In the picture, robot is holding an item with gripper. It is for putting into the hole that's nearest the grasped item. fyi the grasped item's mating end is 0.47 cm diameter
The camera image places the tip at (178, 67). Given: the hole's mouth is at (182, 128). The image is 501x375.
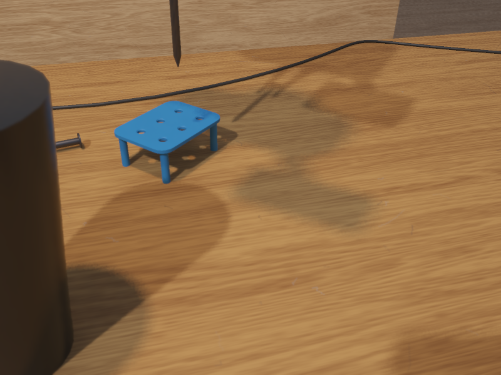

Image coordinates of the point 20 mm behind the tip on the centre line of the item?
(175, 33)
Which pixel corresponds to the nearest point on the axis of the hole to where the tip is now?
(178, 67)
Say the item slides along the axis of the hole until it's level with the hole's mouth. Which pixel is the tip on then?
(182, 128)
